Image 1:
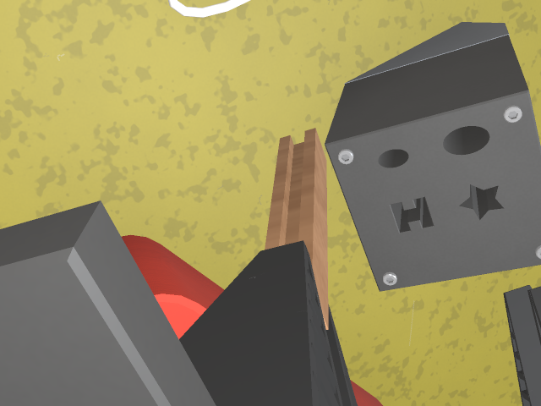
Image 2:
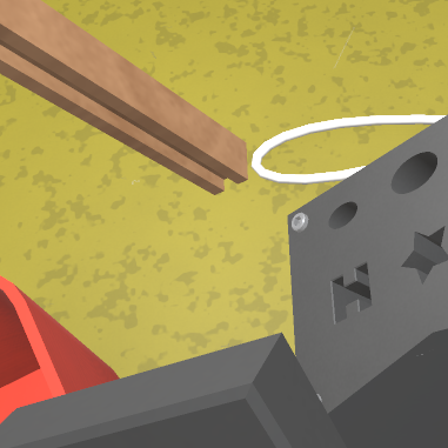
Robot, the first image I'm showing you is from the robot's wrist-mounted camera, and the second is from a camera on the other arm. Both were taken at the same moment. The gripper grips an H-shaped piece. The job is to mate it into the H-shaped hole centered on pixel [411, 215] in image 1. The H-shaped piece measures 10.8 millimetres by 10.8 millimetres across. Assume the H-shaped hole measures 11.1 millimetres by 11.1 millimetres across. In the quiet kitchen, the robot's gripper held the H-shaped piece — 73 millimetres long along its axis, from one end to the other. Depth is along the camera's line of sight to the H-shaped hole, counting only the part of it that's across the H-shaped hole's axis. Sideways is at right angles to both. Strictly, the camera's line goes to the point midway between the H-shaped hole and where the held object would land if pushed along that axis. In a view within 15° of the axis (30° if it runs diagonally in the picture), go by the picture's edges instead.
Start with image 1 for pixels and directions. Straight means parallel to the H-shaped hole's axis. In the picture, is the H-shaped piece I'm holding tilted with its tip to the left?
Yes
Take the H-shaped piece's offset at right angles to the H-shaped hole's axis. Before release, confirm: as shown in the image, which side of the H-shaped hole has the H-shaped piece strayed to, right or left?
Left
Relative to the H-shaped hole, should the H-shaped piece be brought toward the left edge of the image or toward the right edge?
It should be brought toward the right edge.
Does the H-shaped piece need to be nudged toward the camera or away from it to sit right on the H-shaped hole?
Away from it
